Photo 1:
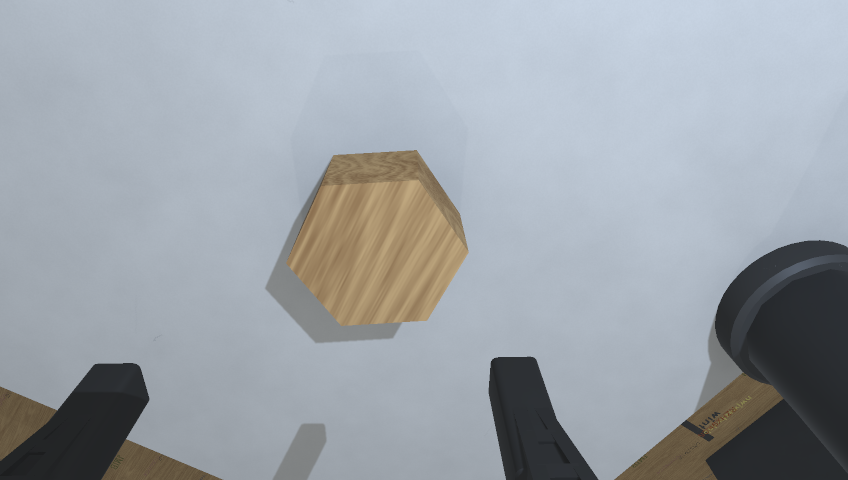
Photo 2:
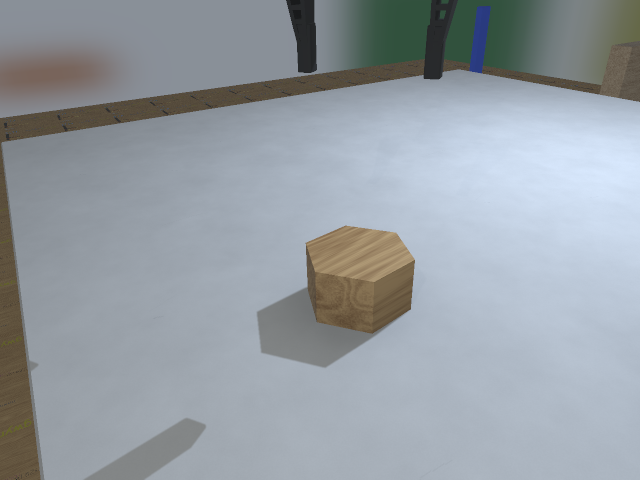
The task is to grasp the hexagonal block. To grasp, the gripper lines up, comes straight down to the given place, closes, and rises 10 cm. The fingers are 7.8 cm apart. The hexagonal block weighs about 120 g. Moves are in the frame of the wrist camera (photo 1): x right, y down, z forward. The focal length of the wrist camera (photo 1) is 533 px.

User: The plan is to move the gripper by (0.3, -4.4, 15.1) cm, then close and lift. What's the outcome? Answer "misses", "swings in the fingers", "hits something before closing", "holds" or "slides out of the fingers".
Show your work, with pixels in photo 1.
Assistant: Open fingertips: (306, 217) and (459, 215)
Their height above the table: 0.9 cm
Way in: a finger hits the hexagonal block at (467, 254).
Answer: hits something before closing

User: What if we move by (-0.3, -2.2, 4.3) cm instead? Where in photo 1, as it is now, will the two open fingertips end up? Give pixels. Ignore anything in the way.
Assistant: (210, 274) and (463, 271)

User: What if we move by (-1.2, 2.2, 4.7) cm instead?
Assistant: (186, 410) and (433, 406)

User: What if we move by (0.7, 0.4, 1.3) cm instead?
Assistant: (201, 385) and (511, 379)
